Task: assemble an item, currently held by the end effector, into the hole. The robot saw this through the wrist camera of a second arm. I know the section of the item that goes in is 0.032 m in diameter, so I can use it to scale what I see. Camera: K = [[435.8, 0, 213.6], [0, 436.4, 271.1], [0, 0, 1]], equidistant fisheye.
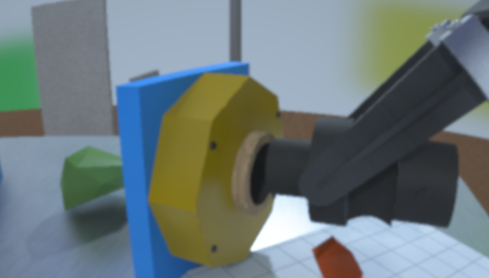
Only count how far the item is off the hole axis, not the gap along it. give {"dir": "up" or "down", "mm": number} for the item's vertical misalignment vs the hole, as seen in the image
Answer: {"dir": "up", "mm": 5}
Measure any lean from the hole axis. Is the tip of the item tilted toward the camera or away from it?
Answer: toward
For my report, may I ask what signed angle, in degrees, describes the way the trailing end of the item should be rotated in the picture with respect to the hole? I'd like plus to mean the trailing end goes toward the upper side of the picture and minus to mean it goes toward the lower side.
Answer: -6°
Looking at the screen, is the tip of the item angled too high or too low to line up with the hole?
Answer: Too low
